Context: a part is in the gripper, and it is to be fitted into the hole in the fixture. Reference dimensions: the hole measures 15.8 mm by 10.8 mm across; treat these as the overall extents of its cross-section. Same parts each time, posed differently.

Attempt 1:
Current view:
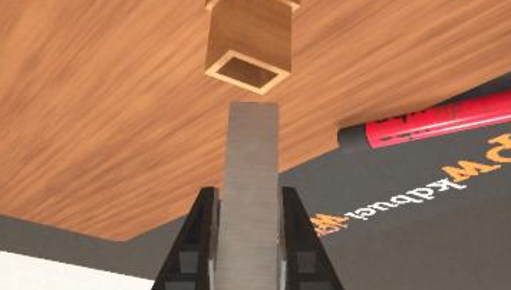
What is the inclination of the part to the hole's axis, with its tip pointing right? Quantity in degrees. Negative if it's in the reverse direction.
0
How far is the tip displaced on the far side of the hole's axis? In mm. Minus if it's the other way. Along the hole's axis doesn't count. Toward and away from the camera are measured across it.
1.6
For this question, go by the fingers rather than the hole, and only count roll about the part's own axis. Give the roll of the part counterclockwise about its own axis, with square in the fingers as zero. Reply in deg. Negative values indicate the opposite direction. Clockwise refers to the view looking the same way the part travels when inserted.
0
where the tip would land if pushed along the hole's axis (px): (256, 76)

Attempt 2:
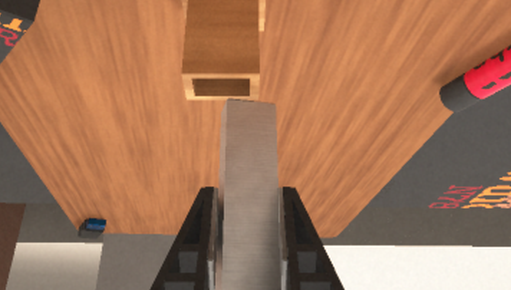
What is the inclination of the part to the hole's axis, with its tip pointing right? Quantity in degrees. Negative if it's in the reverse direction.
0
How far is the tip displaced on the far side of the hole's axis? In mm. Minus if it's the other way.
5.9
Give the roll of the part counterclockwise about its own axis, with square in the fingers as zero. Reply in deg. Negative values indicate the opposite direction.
-13
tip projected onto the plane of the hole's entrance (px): (248, 97)

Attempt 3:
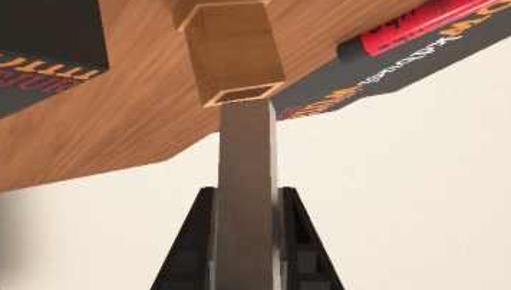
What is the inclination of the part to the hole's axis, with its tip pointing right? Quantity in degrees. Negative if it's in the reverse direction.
14
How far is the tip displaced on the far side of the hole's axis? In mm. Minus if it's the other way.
-1.7
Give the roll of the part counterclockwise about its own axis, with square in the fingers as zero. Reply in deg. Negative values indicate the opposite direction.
14
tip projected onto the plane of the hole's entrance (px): (245, 92)

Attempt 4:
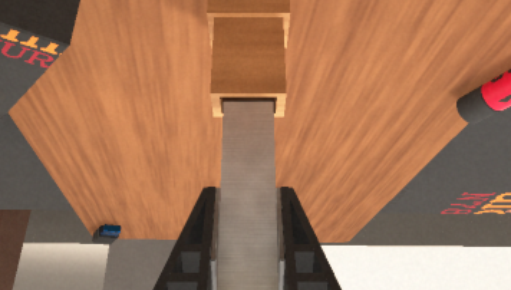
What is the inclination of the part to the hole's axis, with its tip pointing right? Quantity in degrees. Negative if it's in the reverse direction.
0
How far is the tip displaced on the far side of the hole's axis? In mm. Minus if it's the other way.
0.0
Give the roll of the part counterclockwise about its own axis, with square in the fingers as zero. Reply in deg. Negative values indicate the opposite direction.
0
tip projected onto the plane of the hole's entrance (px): (248, 105)

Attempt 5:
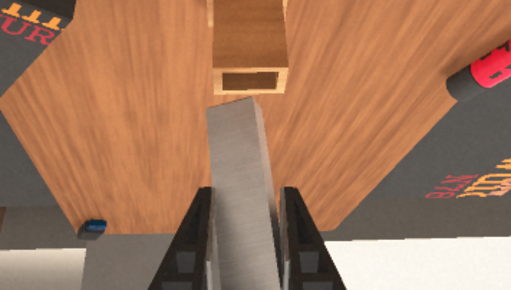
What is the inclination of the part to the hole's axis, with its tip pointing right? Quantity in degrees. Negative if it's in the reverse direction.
-5
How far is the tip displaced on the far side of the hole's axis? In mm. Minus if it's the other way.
3.6
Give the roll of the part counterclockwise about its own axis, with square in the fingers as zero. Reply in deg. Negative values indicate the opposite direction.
17
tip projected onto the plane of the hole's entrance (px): (233, 87)

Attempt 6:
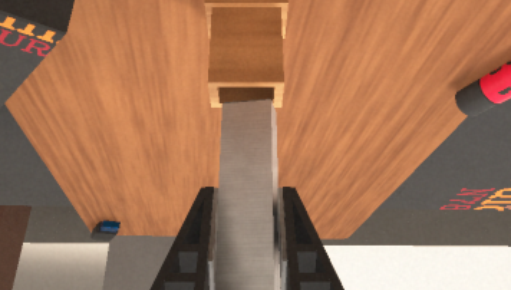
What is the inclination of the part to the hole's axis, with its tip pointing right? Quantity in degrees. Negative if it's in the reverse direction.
0
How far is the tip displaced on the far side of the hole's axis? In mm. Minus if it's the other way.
1.9
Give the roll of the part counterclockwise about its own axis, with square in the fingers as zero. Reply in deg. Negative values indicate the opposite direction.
11
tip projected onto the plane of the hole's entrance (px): (249, 98)

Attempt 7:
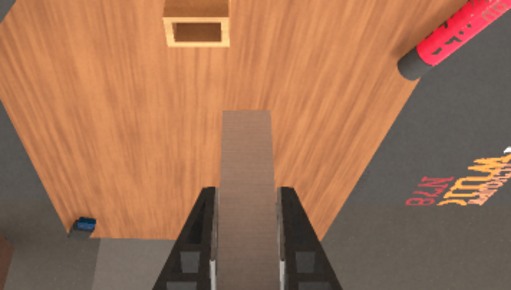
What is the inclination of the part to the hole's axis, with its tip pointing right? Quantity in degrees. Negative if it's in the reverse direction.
0
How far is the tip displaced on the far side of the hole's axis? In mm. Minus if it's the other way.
1.4
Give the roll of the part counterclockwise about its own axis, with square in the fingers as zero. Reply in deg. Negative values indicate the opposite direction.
0
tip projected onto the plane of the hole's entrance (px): (246, 36)
